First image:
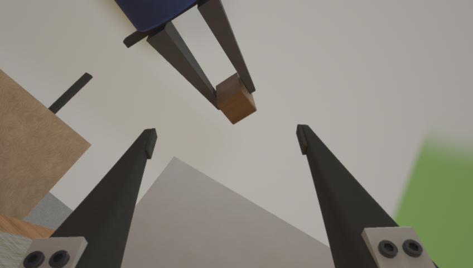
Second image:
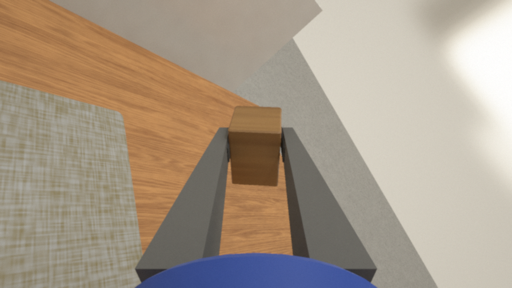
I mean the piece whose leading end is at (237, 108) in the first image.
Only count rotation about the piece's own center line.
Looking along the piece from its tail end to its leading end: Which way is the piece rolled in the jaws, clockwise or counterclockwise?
Clockwise
